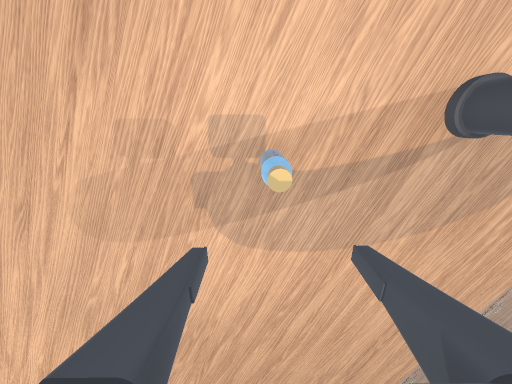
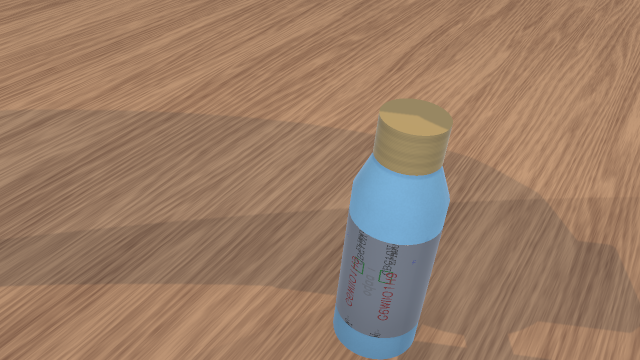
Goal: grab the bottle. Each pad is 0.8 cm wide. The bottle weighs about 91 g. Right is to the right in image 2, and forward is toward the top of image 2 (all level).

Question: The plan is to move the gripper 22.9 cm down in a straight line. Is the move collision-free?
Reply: No
